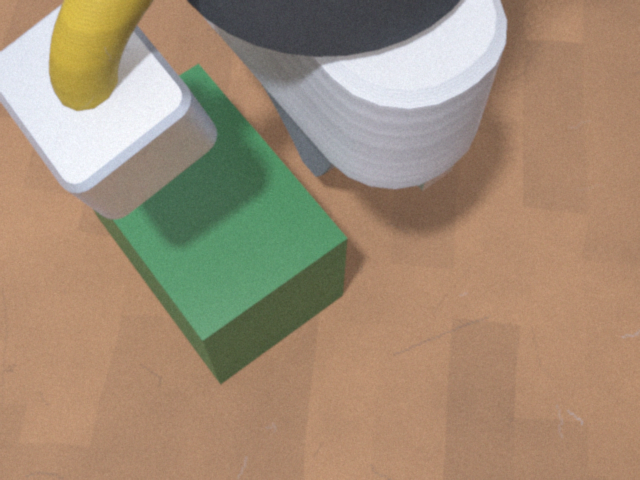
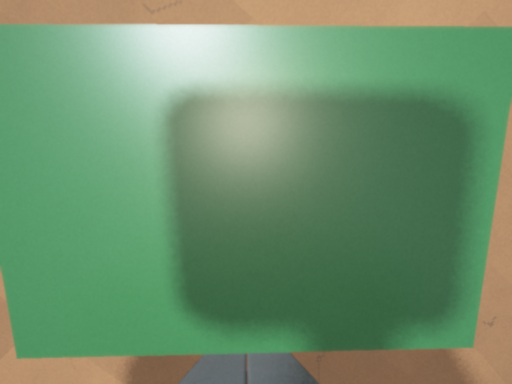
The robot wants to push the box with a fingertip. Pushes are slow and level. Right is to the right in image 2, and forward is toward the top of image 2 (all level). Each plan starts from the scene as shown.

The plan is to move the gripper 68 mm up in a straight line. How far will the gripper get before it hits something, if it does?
All the way

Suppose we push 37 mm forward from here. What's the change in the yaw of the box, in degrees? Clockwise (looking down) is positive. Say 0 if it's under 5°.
0

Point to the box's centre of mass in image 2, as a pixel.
[247, 177]
